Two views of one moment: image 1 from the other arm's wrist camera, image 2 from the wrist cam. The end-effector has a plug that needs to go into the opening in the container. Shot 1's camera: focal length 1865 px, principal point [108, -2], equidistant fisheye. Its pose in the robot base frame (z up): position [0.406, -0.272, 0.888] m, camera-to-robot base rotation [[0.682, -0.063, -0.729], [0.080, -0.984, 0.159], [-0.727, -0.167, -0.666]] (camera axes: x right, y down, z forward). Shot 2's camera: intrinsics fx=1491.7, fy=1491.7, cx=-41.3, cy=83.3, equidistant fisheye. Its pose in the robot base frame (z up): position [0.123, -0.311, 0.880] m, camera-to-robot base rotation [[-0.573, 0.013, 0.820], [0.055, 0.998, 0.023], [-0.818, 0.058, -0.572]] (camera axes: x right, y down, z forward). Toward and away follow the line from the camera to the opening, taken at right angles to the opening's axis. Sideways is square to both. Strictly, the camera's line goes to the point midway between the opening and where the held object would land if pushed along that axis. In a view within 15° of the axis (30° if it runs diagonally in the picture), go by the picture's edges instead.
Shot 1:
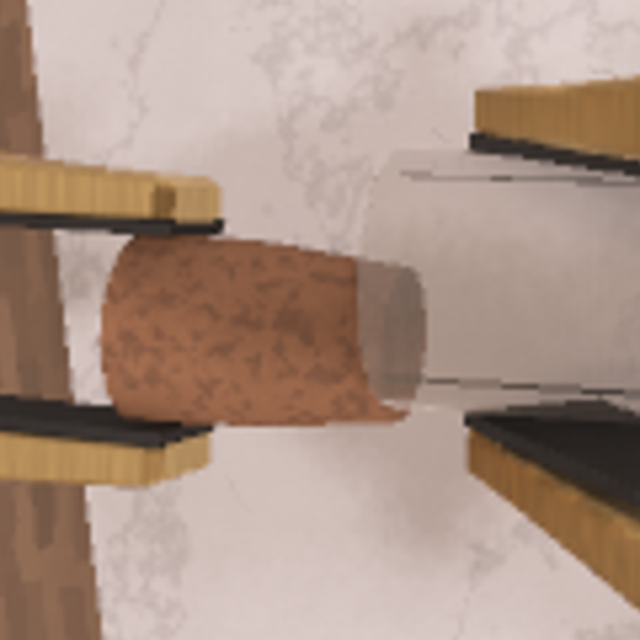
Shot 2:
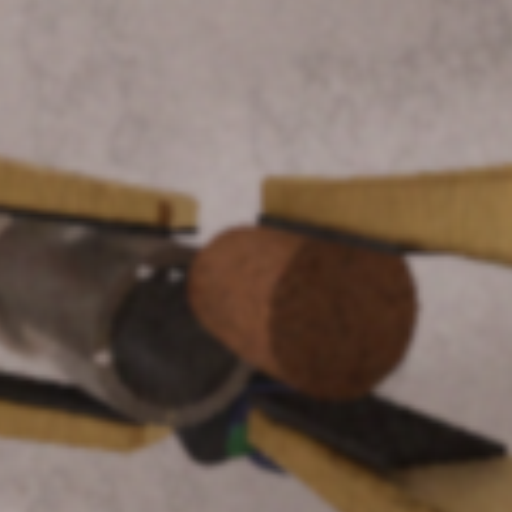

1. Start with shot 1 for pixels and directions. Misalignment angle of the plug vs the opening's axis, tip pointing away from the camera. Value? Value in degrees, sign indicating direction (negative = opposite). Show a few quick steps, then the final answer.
Tip at [404, 345]
30 mm back along its center line: [159, 326]
If it were straight, that would be at [160, 326]
The difference has a component of 0.6 px towards the camera
At about 3.52 px/mm, that's 0.6 / 3.52 = 0.2 mm
Its tail end leans asin(0.2 / 30) = 0° that way
Answer: 0
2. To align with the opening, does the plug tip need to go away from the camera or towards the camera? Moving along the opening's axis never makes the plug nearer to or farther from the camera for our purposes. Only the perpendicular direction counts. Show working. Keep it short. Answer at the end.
Shot 1: tip at [404, 345], opening at [396, 276]
Shot 2: tip at [242, 282], opening at [178, 336]
Let g be the gap along the axis, d the offset away from shot 1's camera, and s the offset downward in shot 1
s ≈ 7.4 mm
In shot 1 it looks -1.3 mm out along the axis: 0.95 g - 0.3 d + 0.01 s = -1.3
In shot 2 it looks 5.4 mm out along the axis: 0.42 g + 0.8 d - 0.43 s = 5.4
Solving: g = 1.7 mm, d = 9.9 mm
Answer: towards
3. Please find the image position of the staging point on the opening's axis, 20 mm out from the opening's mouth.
[224, 266]
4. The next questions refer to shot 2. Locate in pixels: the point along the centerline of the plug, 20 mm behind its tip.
[302, 301]
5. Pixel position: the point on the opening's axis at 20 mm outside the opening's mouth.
[234, 361]
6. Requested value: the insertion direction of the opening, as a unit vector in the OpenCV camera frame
[-0.24, -0.01, 0.97]
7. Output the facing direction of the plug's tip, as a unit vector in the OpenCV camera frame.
[-0.24, -0.01, 0.97]
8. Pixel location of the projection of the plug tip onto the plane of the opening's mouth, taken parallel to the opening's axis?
[237, 281]
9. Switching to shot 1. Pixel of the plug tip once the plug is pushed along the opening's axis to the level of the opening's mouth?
[418, 346]
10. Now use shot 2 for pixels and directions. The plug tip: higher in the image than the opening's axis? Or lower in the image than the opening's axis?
higher
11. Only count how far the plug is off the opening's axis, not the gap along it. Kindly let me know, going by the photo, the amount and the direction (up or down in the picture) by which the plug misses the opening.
Up, 10.8 mm
